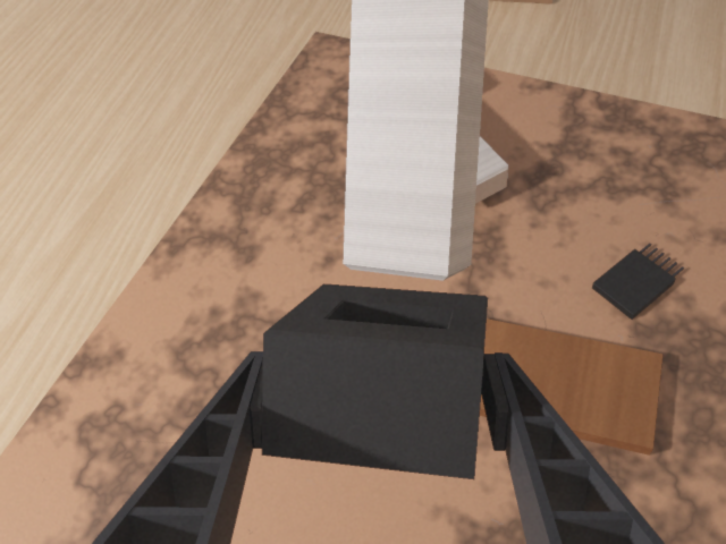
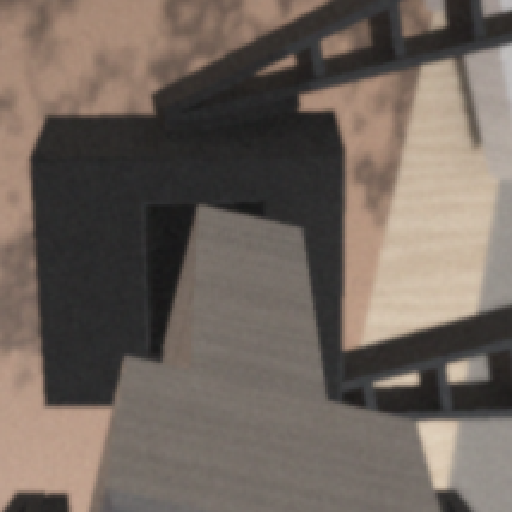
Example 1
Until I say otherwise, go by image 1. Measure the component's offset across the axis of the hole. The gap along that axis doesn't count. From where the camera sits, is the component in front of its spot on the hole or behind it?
in front
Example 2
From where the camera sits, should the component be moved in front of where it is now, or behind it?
behind
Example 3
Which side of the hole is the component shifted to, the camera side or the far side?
The camera side, 4.4 mm.
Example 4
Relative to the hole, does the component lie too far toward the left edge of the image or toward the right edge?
It lies too far toward the right edge.
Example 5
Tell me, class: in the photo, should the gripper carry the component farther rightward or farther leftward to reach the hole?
It should carry it farther leftward.
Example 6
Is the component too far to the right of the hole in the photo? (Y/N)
Y
